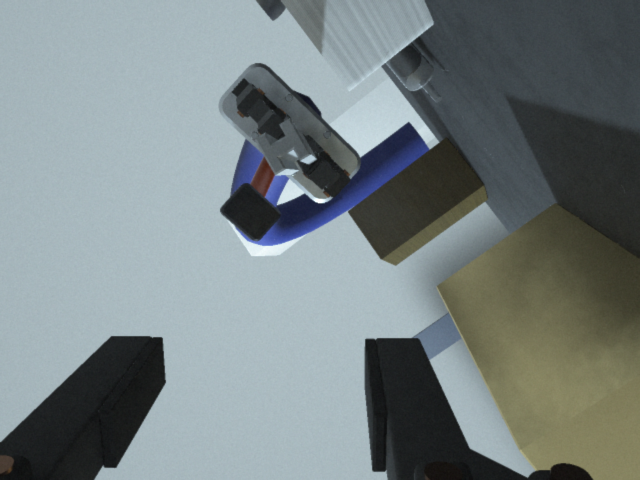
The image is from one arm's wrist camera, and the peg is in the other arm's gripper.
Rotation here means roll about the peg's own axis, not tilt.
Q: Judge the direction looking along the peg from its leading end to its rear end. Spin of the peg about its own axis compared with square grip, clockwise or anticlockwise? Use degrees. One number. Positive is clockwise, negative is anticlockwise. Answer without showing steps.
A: 17
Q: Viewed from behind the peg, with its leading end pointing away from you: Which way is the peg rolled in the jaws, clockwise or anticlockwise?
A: Anticlockwise
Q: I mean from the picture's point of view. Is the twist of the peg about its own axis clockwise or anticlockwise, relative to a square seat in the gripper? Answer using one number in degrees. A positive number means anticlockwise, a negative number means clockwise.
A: -17
